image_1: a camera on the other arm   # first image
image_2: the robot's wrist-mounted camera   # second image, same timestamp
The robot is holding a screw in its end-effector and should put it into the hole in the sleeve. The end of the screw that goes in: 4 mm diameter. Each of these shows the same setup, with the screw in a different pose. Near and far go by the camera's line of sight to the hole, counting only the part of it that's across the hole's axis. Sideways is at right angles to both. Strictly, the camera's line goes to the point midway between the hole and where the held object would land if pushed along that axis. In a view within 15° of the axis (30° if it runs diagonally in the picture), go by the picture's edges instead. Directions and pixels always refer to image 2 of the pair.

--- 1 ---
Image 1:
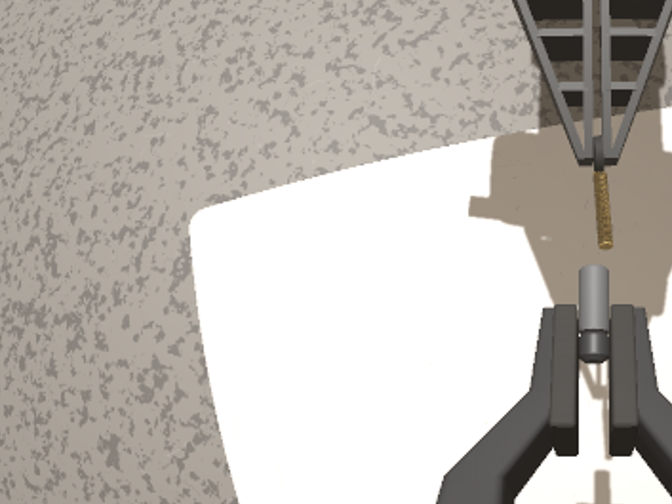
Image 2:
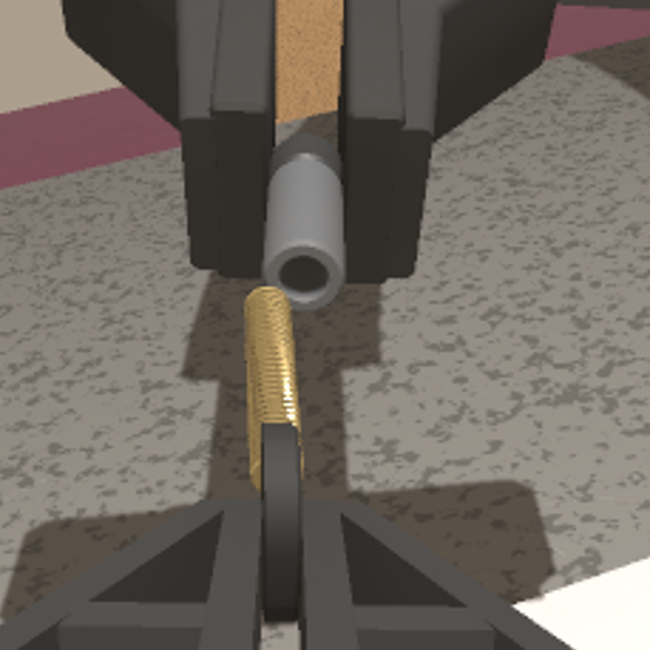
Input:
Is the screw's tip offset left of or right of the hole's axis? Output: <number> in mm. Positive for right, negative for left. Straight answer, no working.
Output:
-3.1
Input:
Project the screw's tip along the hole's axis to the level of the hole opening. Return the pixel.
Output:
(269, 269)

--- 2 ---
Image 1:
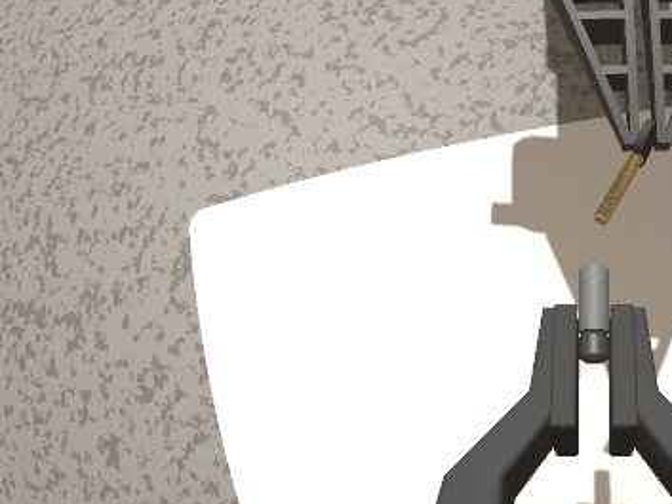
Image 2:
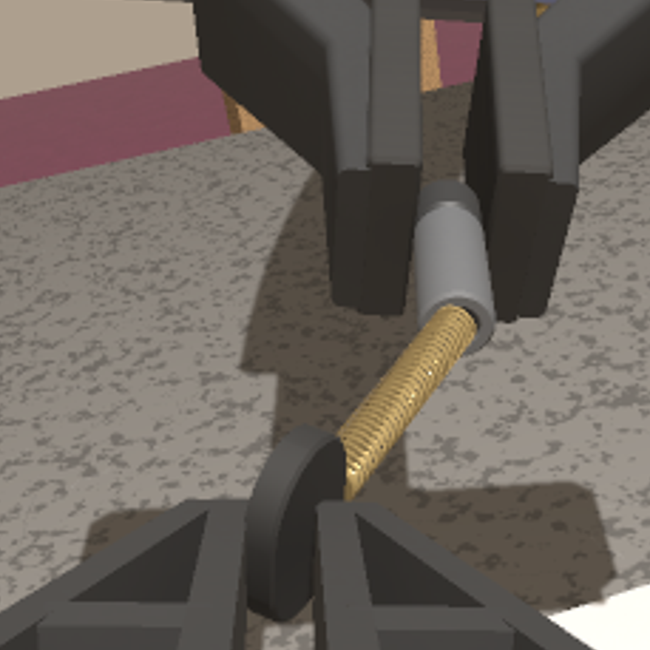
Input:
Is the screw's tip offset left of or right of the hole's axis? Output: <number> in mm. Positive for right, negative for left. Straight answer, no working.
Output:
-0.1
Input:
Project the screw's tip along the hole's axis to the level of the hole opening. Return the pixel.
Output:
(449, 261)

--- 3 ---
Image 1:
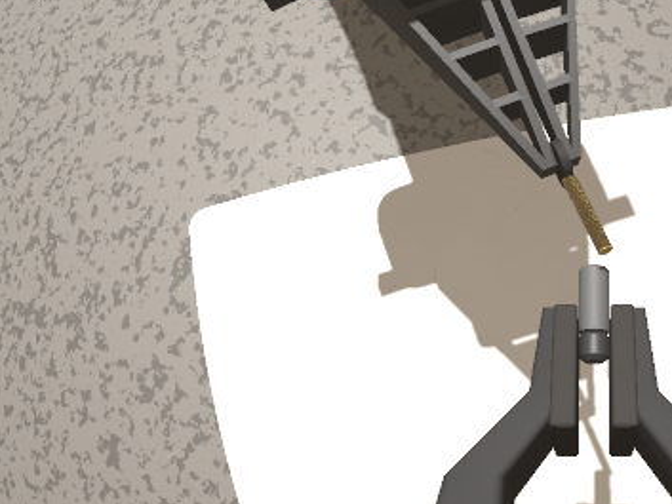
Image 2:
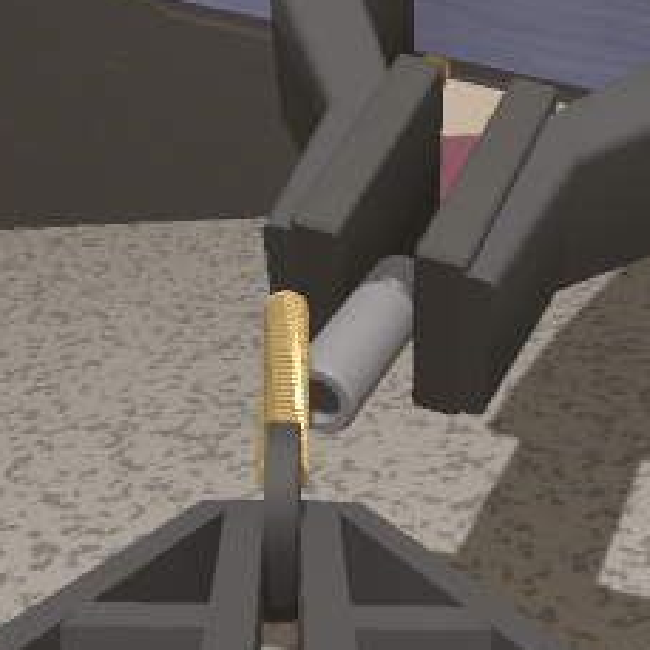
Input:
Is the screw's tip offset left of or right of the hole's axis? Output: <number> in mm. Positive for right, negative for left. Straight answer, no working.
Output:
-7.3
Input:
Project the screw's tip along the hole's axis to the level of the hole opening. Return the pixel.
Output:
(290, 304)

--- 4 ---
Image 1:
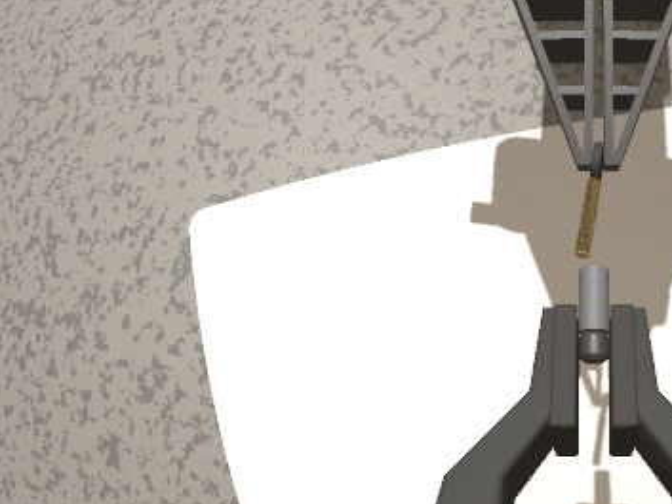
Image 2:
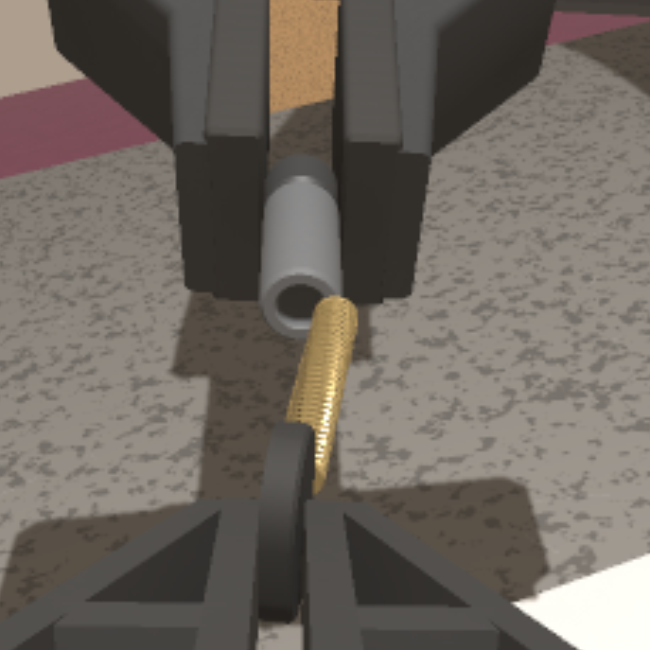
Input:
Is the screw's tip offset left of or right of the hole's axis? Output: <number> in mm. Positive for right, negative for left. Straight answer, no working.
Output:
3.1
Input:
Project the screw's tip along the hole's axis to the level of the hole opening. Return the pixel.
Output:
(335, 295)

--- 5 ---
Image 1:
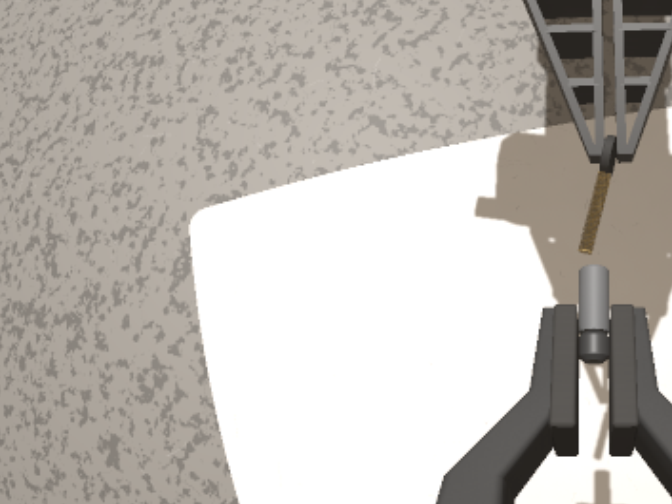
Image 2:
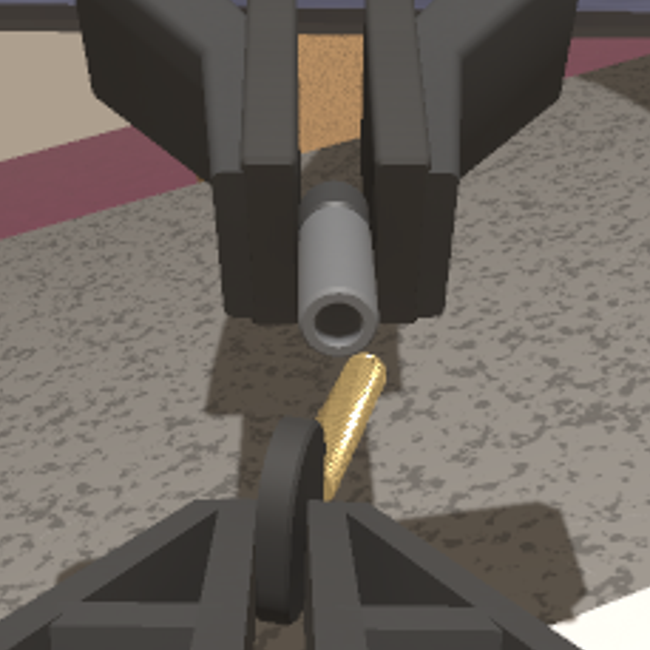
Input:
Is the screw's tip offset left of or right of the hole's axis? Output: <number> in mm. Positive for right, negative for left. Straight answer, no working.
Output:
2.2
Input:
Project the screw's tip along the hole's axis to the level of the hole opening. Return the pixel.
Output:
(363, 340)
